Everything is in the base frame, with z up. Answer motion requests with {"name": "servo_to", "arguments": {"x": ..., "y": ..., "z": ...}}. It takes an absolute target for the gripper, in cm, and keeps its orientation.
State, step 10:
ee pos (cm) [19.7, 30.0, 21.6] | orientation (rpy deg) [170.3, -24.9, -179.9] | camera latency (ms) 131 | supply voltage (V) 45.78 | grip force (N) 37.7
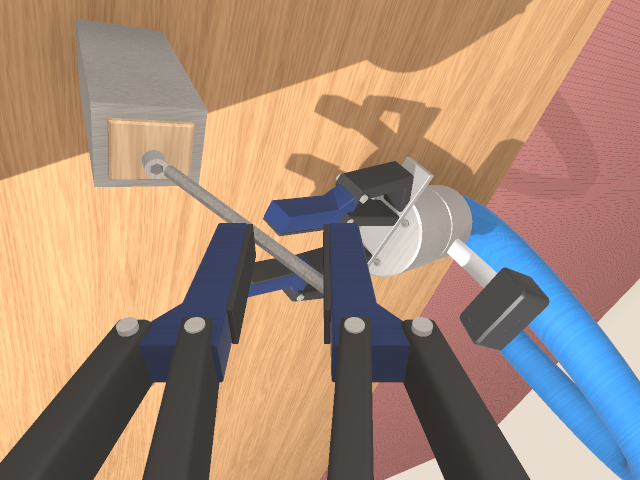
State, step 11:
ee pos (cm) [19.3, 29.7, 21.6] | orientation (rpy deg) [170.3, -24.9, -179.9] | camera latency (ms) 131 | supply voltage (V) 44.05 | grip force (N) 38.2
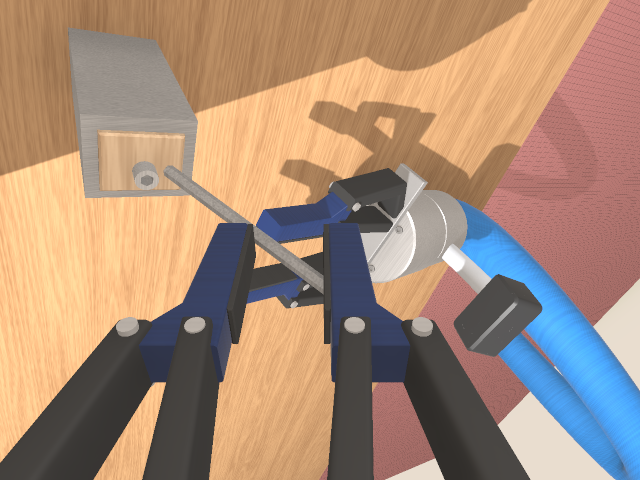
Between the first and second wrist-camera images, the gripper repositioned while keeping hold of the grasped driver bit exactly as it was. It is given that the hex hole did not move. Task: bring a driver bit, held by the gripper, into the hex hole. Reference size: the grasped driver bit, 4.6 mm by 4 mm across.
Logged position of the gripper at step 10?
[19.7, 30.0, 21.6]
